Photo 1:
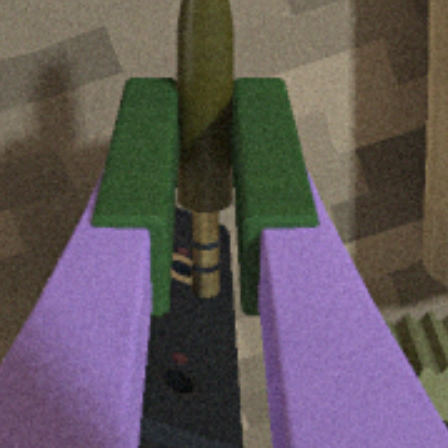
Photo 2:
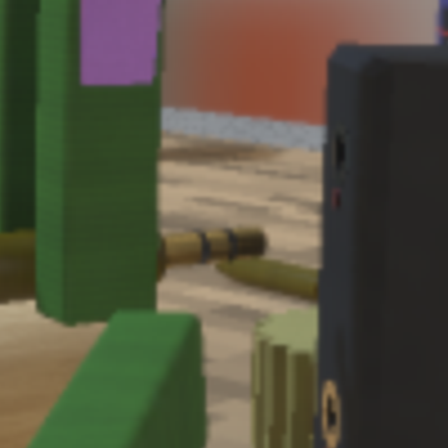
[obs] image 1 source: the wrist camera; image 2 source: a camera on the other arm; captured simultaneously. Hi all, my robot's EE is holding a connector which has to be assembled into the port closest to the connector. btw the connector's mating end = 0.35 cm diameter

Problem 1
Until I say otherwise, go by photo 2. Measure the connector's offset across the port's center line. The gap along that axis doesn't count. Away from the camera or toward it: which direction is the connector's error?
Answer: Away from the camera.
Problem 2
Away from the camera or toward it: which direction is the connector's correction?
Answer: Toward the camera.
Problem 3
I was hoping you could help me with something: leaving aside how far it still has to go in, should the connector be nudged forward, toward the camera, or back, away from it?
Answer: forward
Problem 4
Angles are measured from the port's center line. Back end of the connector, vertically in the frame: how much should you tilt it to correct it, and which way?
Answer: 4°, up
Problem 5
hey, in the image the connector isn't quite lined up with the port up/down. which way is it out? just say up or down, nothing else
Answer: down
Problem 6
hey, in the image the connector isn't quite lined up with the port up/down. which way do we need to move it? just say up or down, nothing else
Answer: up
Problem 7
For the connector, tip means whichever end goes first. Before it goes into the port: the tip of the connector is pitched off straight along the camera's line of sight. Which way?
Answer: Away from the lens
